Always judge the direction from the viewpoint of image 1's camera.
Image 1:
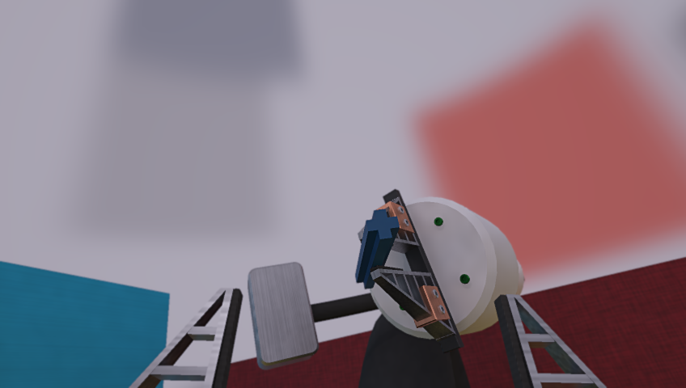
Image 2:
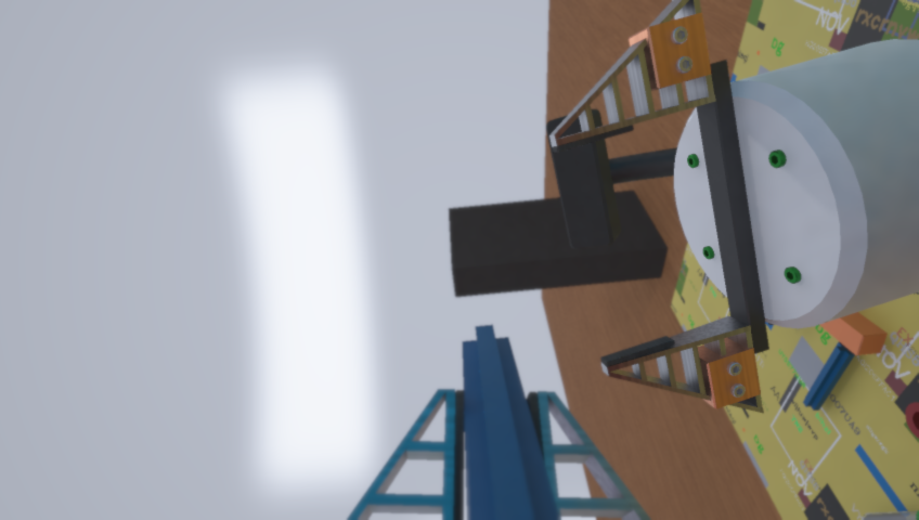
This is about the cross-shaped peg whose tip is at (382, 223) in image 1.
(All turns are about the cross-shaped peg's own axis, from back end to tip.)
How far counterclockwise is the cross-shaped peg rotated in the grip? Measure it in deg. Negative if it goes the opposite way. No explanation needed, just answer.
-7.4
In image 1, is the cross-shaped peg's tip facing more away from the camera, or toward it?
toward
